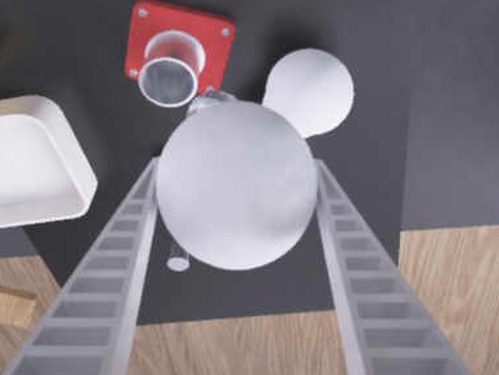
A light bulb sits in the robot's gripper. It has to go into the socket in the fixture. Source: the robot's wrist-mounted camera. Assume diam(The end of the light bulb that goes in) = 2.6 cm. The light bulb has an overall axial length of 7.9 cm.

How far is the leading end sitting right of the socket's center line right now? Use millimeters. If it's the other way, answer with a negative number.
24.6
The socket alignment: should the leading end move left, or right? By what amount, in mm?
Left, 24.6 mm
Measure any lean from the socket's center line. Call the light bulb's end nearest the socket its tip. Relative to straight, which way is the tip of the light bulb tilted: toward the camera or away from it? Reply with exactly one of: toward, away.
away
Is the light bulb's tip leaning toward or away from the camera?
It's leaning away from the camera.
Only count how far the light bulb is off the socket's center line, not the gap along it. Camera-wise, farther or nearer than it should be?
Nearer
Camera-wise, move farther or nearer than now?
Farther
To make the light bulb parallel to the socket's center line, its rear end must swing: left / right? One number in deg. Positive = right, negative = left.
-6
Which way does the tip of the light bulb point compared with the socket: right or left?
Left
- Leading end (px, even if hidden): (215,117)
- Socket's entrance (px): (167,83)
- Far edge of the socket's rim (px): (164,104)
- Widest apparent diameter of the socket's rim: 53 px
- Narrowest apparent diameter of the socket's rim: 44 px
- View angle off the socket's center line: 34°
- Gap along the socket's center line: 33.0 mm
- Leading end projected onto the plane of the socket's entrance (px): (218,77)
